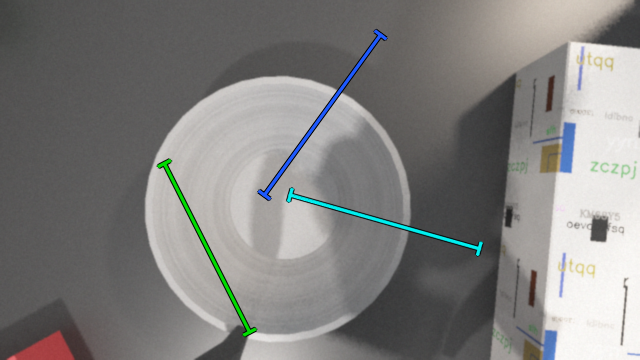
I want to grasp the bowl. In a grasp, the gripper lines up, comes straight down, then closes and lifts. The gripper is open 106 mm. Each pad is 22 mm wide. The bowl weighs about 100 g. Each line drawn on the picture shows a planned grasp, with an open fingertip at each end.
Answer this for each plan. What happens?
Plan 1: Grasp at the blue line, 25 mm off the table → It swings in the fingers, since they grip too far from its center of mass.
